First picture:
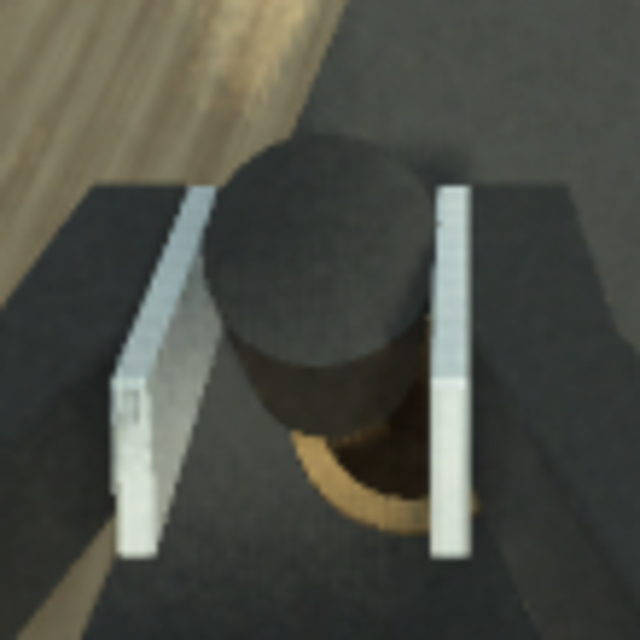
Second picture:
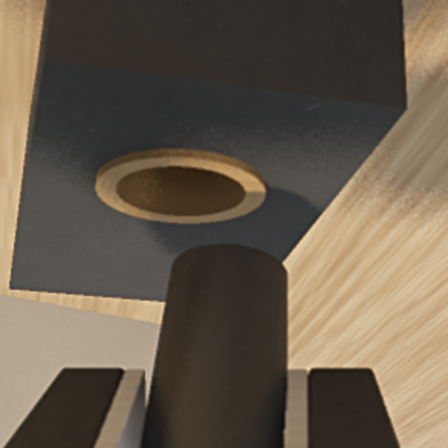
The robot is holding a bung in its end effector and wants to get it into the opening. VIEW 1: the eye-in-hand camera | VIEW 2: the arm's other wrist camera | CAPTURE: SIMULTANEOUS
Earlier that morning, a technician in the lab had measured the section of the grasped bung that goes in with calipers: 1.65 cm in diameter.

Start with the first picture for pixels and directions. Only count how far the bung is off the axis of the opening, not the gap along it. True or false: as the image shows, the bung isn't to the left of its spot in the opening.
False

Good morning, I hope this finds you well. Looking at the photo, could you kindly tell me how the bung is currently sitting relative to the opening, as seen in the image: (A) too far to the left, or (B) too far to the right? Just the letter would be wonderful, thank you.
A

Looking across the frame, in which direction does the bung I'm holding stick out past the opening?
To the left.

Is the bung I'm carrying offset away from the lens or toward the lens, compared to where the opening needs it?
It's offset away from the lens.

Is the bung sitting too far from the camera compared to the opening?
Yes

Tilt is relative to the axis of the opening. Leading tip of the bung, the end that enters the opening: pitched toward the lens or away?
Away

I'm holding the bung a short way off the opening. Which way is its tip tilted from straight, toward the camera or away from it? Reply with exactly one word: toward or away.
away
